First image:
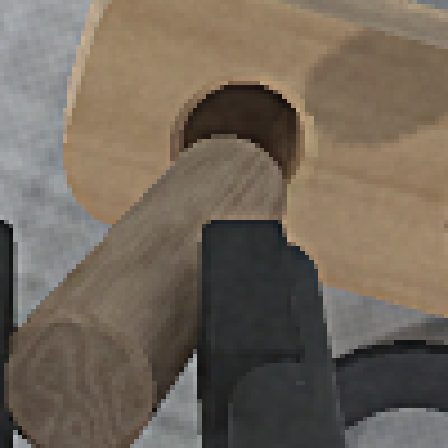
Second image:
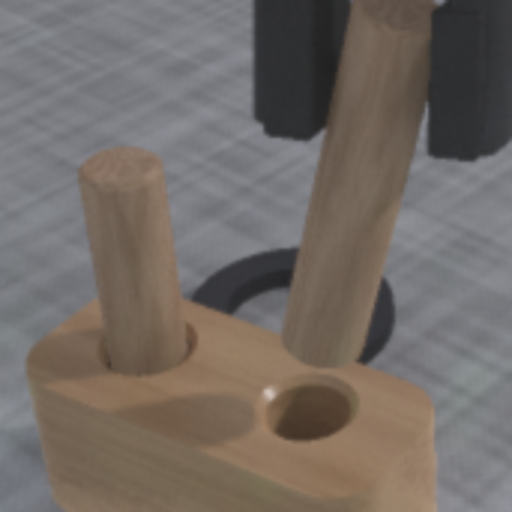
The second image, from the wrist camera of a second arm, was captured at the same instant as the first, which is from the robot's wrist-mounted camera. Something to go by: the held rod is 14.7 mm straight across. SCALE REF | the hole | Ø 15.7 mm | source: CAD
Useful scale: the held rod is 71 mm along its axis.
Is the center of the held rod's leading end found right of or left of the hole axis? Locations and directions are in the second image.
right
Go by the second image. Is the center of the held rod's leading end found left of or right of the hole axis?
right
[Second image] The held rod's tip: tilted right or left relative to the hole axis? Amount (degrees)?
left, 13 degrees
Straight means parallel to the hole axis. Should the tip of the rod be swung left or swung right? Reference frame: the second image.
It should be swung right.
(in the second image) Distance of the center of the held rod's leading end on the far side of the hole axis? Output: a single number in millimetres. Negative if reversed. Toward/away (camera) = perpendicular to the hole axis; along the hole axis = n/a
1.3
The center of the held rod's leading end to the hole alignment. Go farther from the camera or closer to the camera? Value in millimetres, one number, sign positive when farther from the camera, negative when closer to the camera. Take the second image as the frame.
-1.3
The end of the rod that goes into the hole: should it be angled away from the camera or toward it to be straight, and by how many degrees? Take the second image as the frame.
Toward the camera, 7°
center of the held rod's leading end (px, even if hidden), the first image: [227, 193]
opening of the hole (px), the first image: [243, 146]
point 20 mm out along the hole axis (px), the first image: [254, 189]
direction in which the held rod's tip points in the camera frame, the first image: [0.25, -0.30, 0.92]
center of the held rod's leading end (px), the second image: [321, 343]
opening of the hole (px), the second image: [307, 406]
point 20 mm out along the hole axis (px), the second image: [299, 318]
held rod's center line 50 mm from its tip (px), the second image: [375, 118]
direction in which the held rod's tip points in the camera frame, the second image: [-0.26, 0.78, 0.57]
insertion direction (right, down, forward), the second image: [-0.02, 0.84, 0.54]
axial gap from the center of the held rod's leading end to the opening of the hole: 13.0 mm
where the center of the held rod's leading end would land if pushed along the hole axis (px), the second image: [325, 399]
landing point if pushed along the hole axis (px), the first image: [222, 165]
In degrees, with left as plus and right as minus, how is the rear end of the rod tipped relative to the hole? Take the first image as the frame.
+14°
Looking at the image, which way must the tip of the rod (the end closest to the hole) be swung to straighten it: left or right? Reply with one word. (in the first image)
left
